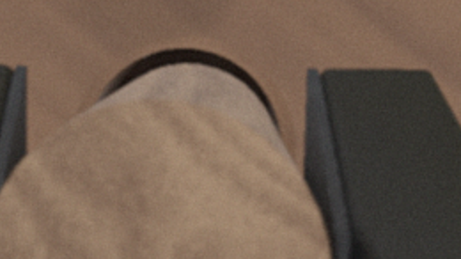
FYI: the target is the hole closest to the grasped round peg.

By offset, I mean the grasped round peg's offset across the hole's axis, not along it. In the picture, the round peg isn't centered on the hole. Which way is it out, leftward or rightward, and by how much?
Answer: Rightward, 0.8 mm
